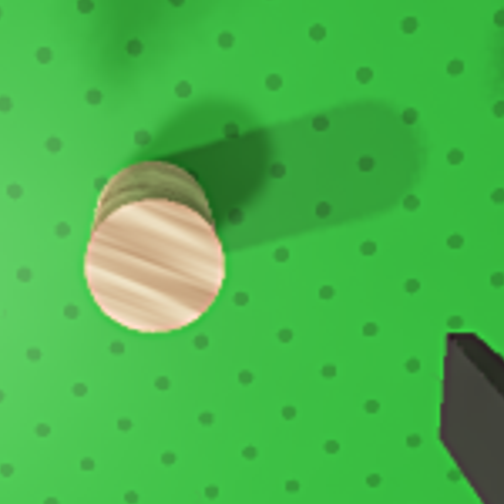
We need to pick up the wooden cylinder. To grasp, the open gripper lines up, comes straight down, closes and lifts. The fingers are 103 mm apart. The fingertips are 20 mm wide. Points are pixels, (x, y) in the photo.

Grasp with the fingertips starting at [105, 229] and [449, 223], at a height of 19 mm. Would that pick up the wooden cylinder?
No.
